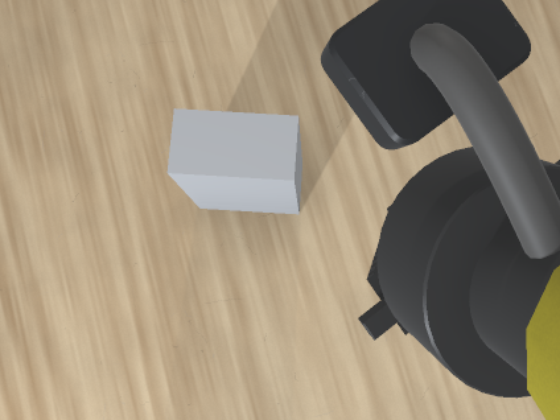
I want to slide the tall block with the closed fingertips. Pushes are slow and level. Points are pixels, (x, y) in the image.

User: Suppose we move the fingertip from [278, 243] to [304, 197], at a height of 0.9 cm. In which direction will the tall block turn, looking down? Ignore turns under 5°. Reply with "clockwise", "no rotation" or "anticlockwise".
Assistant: anticlockwise
